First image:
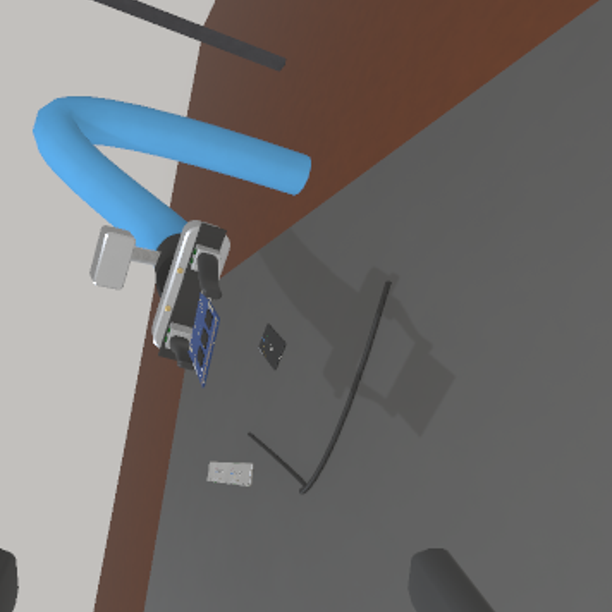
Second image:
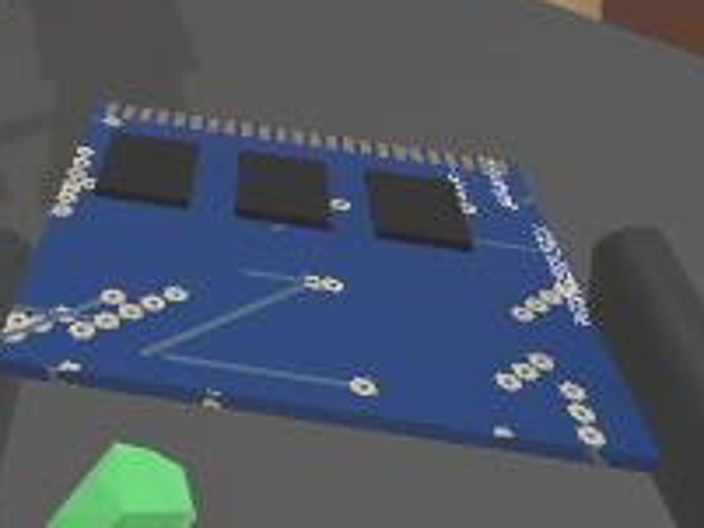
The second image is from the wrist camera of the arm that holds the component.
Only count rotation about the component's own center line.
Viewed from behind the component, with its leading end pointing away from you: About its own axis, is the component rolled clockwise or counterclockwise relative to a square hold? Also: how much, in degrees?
Clockwise, 8 degrees
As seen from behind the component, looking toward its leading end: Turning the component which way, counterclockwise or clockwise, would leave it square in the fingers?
Counterclockwise
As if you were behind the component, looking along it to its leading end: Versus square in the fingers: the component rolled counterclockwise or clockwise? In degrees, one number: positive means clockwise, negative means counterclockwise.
+8
